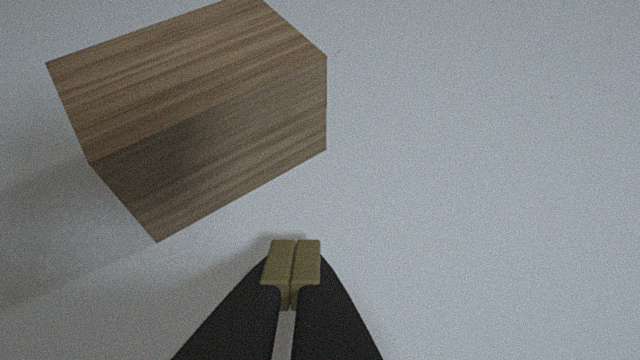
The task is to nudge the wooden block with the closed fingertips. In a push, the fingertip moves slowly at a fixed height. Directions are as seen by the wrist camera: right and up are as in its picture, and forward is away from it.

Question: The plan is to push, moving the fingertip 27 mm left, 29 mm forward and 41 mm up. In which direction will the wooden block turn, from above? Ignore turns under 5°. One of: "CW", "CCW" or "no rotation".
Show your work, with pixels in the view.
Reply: The push goes from [296, 252] to [227, 125].
In the view, it goes mostly up.
The center of mass is at [205, 112]. Projected to the push's height, it's at [216, 142].
The push's line passes right of the center of mass.
Pushing up, right of the center of mass, turns it counterclockwise.
Answer: CCW

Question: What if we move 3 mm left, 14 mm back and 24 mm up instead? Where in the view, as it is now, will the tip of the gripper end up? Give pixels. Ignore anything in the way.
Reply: [282, 168]
